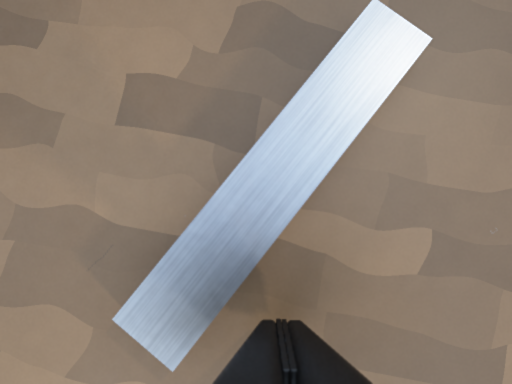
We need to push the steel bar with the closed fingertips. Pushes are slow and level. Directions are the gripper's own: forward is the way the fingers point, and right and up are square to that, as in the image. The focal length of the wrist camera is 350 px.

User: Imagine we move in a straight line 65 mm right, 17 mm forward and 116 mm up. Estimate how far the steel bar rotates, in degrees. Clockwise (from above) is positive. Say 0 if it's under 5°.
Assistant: 0

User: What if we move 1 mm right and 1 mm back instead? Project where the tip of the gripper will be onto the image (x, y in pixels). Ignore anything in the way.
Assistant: (285, 337)

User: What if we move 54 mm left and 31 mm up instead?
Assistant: (120, 241)
